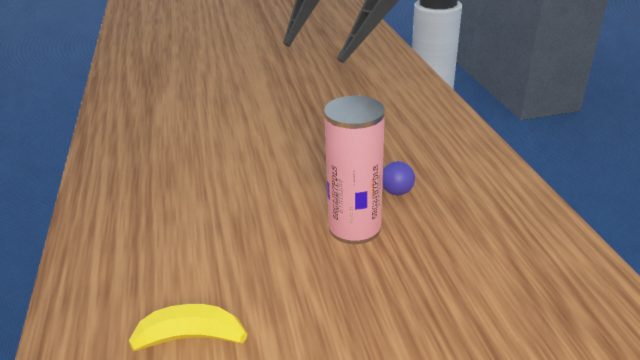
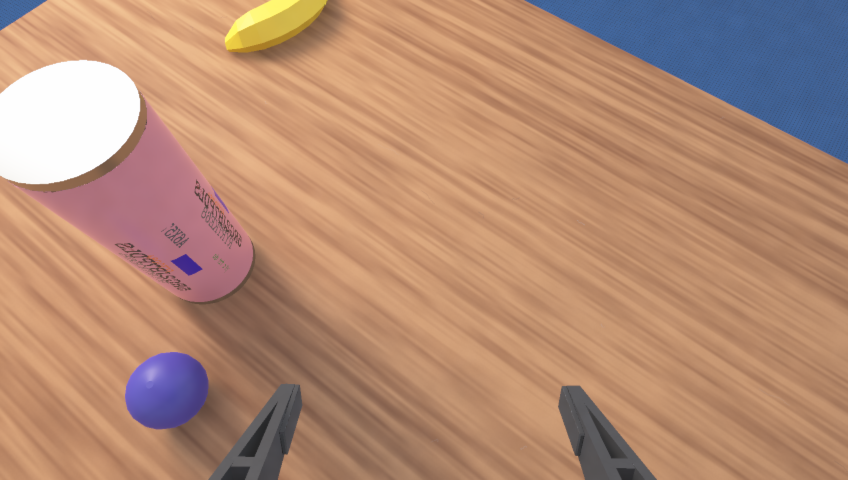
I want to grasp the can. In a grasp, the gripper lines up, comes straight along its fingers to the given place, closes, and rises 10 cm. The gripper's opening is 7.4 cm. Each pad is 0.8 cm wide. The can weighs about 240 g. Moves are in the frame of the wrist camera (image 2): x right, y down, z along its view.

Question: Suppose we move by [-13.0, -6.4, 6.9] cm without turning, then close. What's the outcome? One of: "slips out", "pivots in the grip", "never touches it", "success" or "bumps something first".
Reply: success
